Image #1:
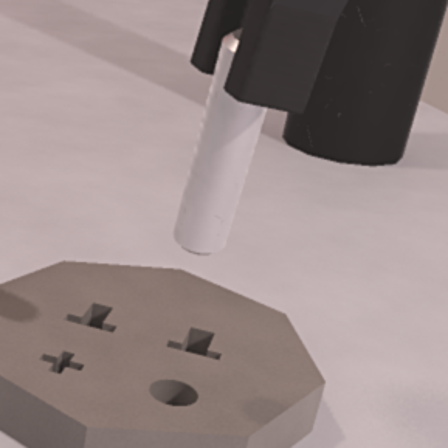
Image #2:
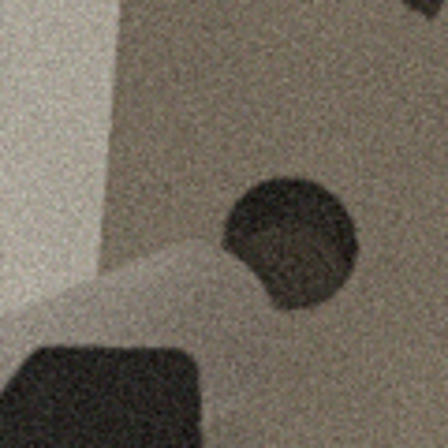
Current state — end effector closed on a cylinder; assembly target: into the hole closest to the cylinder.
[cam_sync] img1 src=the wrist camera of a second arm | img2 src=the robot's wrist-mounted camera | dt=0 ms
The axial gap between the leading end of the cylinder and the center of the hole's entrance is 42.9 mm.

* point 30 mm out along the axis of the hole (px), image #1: (193, 291)
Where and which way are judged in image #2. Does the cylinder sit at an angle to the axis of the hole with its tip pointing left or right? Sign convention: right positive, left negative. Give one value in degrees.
+12
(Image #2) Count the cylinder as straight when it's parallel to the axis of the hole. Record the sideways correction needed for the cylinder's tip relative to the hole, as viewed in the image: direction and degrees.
Left, 12°
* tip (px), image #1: (197, 243)
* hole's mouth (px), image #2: (289, 244)
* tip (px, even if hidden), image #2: (205, 324)
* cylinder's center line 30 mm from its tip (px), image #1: (228, 133)
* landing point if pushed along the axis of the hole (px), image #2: (290, 232)
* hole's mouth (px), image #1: (173, 392)
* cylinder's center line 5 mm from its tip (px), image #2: (179, 337)
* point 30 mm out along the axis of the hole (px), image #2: (234, 305)
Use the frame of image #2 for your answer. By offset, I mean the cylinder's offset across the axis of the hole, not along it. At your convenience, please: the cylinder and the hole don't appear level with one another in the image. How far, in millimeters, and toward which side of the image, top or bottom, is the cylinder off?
Toward the top, 1.2 mm
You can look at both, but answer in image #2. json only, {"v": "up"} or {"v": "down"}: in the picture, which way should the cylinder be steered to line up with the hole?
{"v": "down"}
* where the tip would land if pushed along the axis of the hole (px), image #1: (169, 392)
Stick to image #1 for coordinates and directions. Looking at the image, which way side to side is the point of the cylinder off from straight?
Left
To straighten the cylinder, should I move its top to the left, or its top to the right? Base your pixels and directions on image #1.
Top to the left
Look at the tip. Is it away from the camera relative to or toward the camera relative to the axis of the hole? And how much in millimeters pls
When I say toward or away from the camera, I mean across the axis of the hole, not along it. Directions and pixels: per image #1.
toward, 0.3 mm
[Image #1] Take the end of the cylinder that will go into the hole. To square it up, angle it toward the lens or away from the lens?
Toward the lens
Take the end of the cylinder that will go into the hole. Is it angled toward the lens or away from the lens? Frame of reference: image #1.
Away from the lens
